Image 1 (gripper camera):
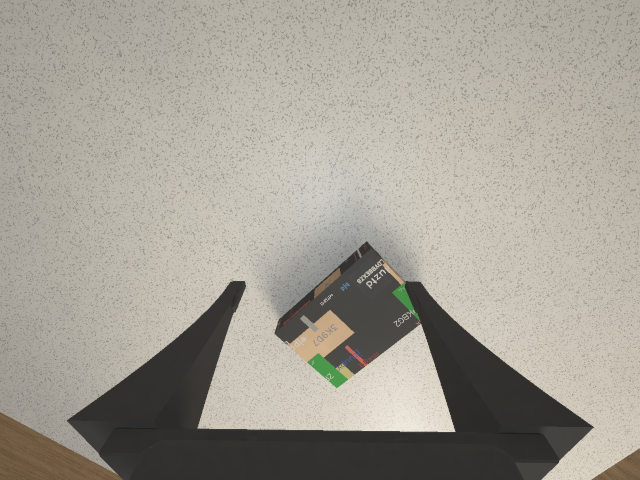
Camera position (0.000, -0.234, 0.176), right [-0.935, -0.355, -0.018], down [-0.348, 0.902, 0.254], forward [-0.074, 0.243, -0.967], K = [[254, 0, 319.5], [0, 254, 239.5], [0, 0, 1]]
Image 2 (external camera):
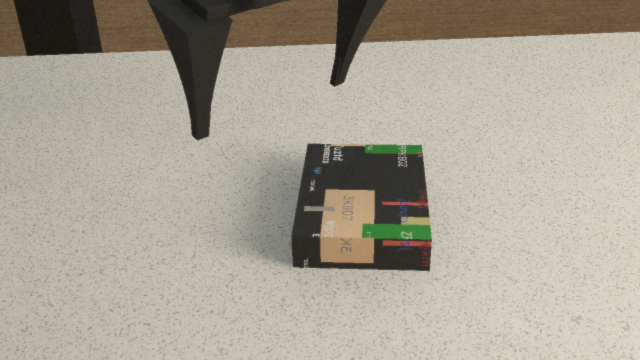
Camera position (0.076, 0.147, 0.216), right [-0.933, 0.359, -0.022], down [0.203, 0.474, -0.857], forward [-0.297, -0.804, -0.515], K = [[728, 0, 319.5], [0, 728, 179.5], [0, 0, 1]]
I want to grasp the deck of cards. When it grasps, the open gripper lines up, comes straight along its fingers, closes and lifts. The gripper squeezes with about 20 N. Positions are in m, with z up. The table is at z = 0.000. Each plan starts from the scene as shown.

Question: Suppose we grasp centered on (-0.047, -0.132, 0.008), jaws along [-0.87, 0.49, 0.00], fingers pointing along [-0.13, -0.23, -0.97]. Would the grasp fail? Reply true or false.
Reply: false

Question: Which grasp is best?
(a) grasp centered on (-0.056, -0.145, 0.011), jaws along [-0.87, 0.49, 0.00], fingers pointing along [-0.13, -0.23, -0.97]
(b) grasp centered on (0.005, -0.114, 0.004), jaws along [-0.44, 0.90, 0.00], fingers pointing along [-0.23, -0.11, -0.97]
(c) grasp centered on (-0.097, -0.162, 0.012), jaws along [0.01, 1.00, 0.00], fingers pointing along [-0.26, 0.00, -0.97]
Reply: (a)

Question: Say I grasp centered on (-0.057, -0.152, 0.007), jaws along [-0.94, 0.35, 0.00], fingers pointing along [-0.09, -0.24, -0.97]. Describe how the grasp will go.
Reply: It's held firmly, and lifts cleanly.

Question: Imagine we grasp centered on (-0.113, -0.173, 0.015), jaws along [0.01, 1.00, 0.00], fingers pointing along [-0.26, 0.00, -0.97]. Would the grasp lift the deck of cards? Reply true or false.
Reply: false

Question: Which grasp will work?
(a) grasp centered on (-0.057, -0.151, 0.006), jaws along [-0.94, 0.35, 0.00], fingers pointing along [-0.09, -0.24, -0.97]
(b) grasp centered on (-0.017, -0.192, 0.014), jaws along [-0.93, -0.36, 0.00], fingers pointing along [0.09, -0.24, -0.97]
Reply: (a)
